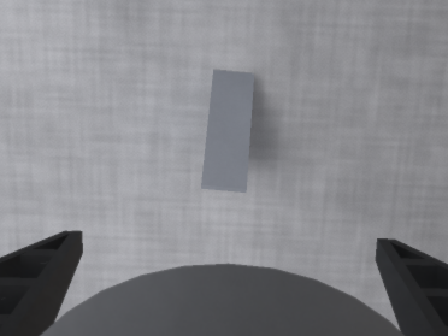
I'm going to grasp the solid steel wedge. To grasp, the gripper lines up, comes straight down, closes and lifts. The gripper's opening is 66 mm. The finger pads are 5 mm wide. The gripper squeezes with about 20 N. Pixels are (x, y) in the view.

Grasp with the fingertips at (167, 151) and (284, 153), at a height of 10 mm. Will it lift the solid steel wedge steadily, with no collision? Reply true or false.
true
